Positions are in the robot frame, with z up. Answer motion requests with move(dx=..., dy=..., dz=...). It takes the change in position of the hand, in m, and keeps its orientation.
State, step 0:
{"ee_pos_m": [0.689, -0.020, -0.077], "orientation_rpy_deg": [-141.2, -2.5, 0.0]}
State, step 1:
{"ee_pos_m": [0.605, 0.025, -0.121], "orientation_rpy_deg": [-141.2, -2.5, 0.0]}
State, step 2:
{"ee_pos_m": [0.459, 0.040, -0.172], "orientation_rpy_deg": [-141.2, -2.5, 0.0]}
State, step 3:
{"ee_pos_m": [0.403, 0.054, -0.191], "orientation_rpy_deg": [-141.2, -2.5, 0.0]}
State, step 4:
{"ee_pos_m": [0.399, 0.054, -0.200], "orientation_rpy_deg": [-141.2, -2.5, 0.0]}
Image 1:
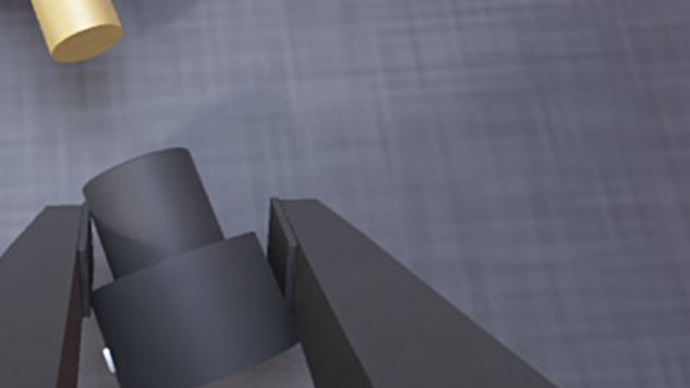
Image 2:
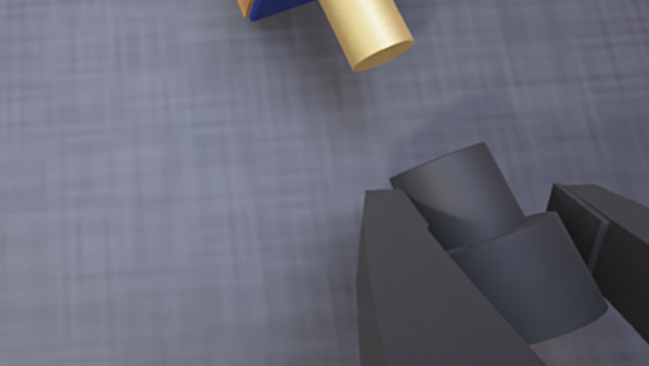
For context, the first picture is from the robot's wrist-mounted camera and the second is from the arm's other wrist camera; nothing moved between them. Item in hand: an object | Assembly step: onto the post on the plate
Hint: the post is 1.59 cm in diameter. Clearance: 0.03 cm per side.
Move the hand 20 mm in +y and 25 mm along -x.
move(dx=-0.025, dy=0.020, dz=0.000)
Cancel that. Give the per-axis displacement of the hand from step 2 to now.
[-0.060, 0.014, -0.028]
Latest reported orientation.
[-141.2, -2.5, 0.0]
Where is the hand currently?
[0.399, 0.054, -0.200]
